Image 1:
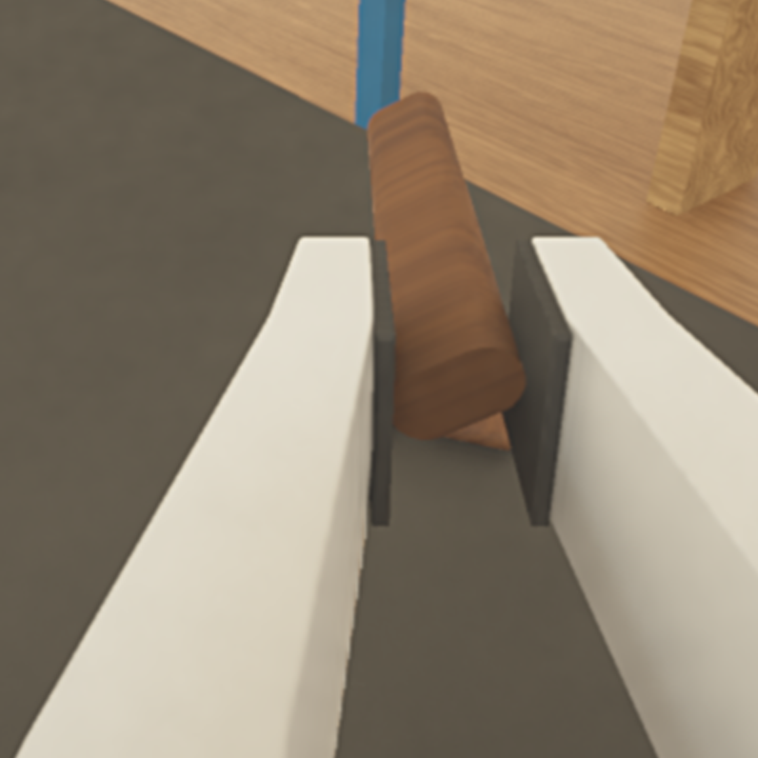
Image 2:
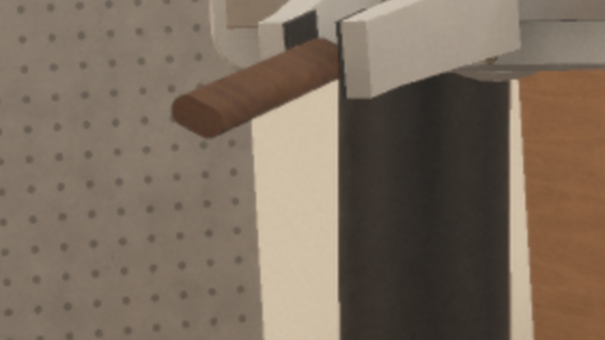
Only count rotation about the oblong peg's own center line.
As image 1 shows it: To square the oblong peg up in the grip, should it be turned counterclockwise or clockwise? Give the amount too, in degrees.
27.8° clockwise
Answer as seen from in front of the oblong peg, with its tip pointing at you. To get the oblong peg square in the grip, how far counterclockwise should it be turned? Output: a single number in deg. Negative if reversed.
+27.8
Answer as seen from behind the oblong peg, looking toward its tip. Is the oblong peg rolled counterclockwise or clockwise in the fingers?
Counterclockwise
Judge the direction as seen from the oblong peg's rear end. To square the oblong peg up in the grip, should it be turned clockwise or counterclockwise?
Clockwise
